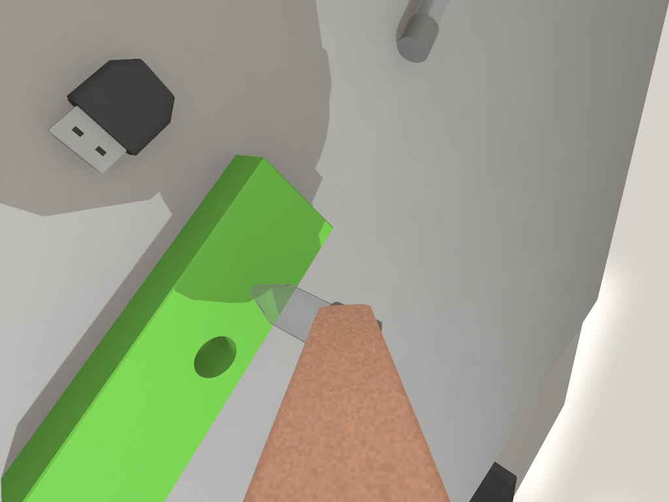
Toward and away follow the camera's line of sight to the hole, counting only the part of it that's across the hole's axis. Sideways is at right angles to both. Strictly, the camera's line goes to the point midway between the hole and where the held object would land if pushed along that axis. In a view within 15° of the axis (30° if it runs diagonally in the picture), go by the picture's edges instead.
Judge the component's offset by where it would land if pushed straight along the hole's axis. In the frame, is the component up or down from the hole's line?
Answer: It's up from the line in the frame.

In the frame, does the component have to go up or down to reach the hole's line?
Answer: It has to go down in the frame.

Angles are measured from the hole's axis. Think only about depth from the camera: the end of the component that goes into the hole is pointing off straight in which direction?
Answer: Toward the camera
